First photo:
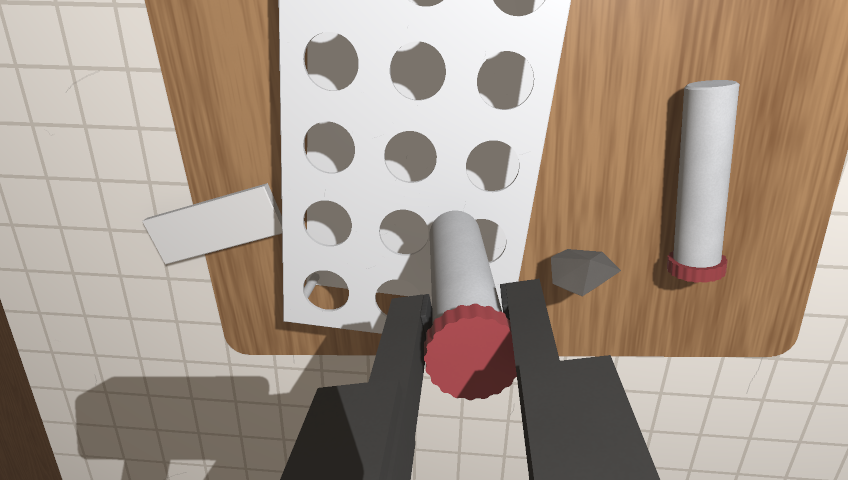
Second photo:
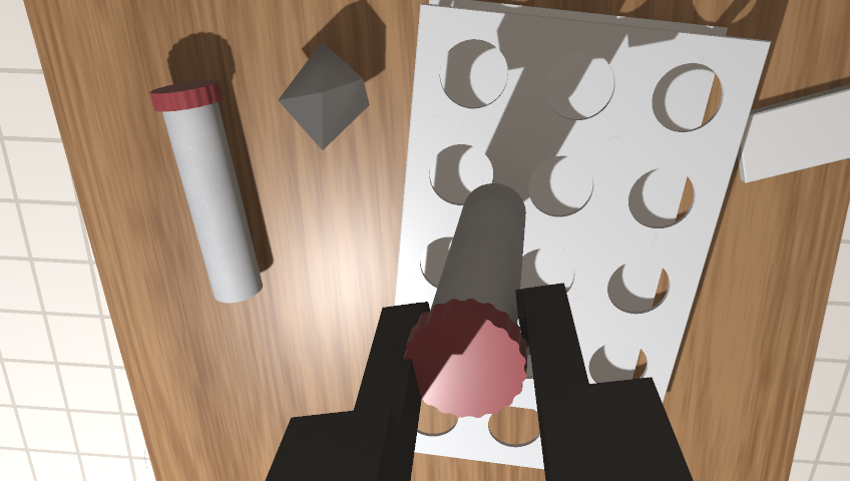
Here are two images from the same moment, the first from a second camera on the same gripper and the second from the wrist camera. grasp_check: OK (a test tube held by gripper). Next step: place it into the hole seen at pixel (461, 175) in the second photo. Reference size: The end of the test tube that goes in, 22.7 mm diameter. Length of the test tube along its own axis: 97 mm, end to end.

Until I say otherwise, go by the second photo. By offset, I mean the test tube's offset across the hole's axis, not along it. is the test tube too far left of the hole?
no

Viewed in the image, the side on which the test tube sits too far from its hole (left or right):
Right

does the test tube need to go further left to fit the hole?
yes

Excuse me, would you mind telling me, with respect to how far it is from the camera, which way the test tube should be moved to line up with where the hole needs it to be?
Nearer the camera

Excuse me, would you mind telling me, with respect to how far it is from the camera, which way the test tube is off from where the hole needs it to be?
Too far from the camera

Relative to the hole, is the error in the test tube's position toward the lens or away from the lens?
Away from the lens

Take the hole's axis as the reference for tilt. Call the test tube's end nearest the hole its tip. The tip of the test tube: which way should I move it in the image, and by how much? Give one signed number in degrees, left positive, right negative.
5°

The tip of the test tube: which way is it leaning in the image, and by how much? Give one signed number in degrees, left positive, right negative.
-5°
